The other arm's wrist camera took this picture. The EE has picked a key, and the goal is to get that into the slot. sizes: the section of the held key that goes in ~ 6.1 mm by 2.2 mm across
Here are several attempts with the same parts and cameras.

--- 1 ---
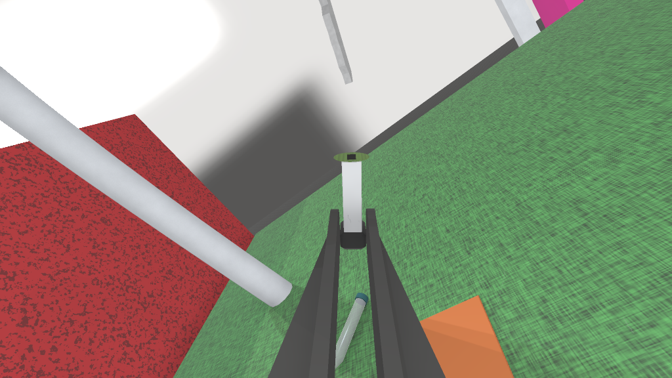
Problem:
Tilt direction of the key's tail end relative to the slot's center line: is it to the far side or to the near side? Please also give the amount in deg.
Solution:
near side, 3 degrees
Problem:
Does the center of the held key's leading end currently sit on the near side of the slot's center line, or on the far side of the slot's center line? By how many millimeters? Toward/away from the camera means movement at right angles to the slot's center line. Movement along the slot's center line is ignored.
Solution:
near side, 0.1 mm
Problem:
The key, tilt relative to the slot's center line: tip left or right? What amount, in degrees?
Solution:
right, 16 degrees
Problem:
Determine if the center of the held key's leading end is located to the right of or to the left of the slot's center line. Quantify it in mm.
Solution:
left, 0.3 mm
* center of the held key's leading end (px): (349, 82)
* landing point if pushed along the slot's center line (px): (350, 157)

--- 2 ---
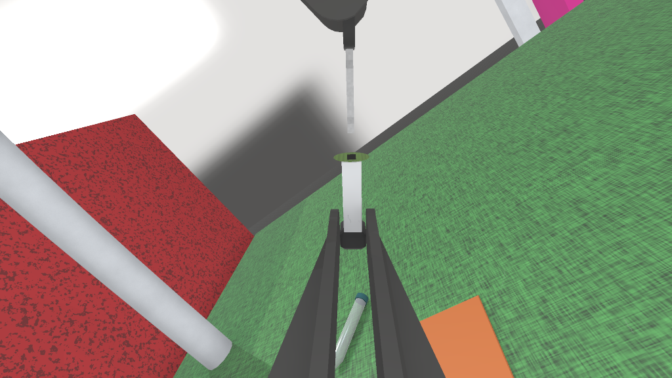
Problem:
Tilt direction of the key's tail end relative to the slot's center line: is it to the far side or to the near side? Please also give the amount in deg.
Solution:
0 degrees
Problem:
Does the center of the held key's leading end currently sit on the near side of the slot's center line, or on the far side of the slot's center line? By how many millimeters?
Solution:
0.0 mm
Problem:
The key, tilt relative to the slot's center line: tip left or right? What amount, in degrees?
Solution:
0 degrees
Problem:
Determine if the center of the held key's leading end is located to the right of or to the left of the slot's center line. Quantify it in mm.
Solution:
0.0 mm
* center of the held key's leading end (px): (350, 132)
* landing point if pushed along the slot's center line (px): (351, 156)

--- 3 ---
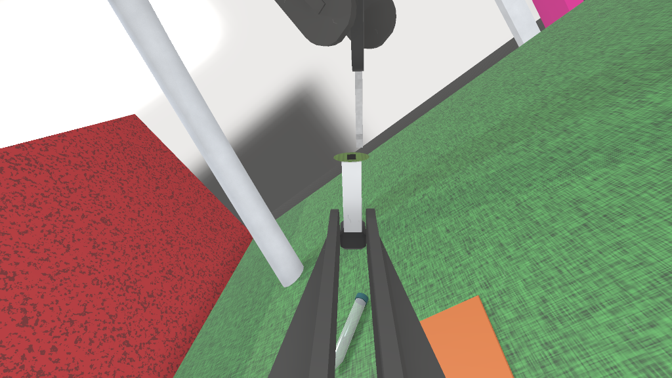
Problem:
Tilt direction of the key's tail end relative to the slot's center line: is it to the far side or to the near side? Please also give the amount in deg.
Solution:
near side, 8 degrees
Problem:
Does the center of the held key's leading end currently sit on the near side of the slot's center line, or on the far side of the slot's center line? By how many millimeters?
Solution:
far side, 1.7 mm
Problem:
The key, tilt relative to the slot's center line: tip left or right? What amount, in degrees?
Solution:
0 degrees
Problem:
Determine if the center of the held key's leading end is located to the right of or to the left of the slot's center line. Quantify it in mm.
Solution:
right, 2.8 mm
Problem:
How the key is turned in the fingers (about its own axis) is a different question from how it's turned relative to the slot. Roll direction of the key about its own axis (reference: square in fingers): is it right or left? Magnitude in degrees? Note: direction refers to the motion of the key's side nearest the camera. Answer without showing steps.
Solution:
right, 28 degrees
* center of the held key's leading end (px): (359, 146)
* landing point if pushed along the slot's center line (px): (359, 155)

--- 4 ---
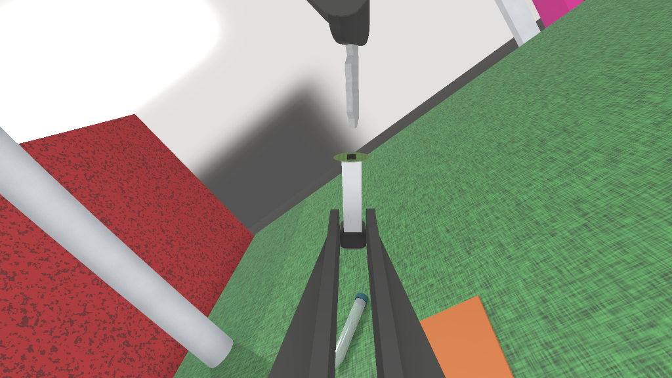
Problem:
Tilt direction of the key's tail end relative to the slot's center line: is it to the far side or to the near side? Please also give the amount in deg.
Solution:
far side, 1 degree
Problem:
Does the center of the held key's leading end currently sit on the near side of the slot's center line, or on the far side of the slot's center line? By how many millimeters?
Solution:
far side, 1.5 mm
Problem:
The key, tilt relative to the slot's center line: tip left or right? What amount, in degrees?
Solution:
0 degrees
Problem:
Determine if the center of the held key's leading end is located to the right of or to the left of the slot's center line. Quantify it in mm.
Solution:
right, 0.6 mm
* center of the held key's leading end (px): (352, 127)
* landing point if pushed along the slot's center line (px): (353, 155)

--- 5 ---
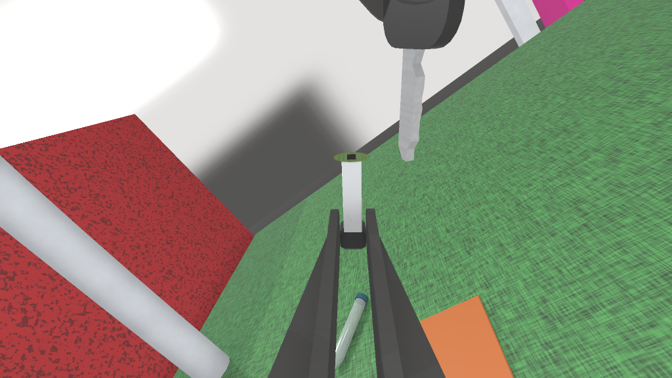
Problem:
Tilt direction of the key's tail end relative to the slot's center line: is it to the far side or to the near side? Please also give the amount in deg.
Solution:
near side, 5 degrees
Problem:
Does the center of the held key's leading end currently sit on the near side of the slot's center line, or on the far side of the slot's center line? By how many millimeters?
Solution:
near side, 26.7 mm
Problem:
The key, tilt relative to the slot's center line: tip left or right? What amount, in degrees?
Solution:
0 degrees
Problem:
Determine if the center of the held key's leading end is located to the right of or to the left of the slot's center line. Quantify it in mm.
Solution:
right, 16.0 mm
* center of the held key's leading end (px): (407, 159)
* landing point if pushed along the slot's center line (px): (406, 184)

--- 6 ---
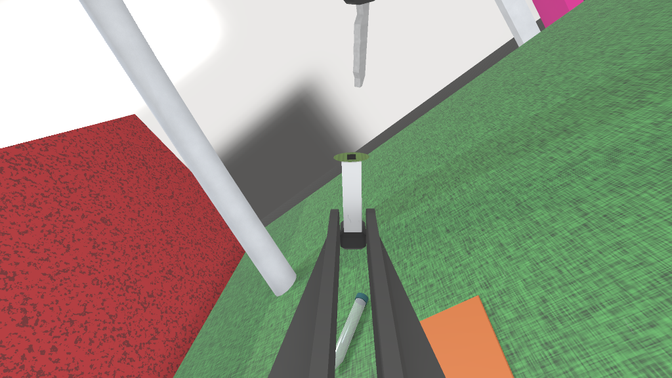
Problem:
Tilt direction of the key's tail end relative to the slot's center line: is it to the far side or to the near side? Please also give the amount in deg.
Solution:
near side, 15 degrees
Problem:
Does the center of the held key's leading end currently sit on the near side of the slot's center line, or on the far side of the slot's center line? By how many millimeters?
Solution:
far side, 11.4 mm
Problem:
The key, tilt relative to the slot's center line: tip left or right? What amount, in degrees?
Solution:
left, 3 degrees
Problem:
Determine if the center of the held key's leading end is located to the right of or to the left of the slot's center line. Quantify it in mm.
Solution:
right, 2.7 mm
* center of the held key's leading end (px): (358, 86)
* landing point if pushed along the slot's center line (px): (358, 148)

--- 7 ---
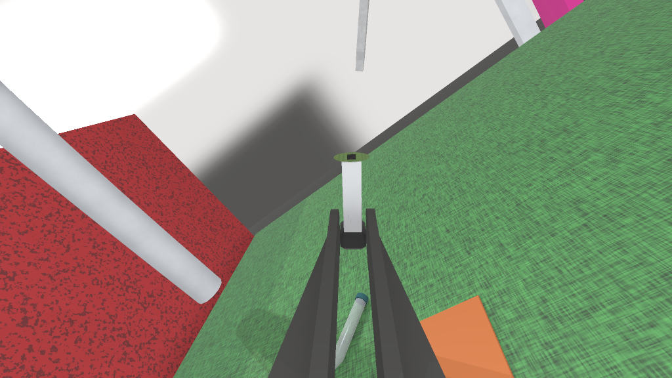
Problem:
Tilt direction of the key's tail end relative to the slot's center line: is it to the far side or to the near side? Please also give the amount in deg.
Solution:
near side, 9 degrees
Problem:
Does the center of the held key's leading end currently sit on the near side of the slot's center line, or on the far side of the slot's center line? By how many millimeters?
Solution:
near side, 5.7 mm
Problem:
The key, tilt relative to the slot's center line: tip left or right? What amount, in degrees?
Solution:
left, 5 degrees
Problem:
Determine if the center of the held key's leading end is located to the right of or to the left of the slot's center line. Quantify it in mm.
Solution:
right, 2.9 mm
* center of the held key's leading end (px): (359, 70)
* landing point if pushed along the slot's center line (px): (360, 161)

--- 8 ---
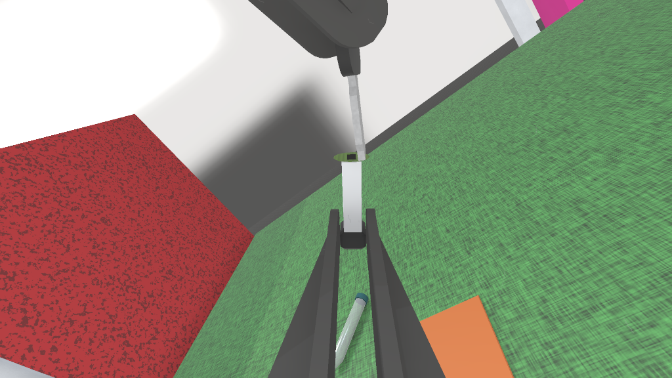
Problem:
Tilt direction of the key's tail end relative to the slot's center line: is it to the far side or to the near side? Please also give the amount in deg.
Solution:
far side, 1 degree
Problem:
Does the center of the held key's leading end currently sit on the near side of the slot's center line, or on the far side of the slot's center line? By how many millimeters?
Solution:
near side, 7.8 mm
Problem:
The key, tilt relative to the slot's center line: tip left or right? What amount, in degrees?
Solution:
right, 6 degrees
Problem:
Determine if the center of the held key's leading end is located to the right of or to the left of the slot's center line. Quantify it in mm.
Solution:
right, 3.4 mm
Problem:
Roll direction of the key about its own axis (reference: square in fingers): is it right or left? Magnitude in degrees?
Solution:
left, 29 degrees
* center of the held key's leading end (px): (362, 159)
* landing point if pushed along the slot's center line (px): (362, 163)
